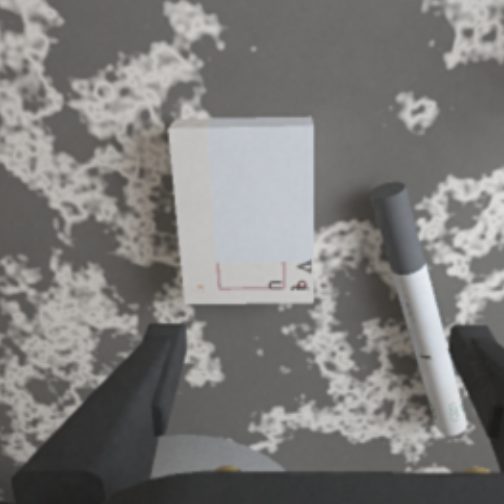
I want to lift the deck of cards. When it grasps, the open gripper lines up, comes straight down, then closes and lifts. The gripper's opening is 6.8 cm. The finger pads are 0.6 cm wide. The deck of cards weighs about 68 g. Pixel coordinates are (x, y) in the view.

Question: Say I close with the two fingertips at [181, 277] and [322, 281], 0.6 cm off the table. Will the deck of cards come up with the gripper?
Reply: Yes
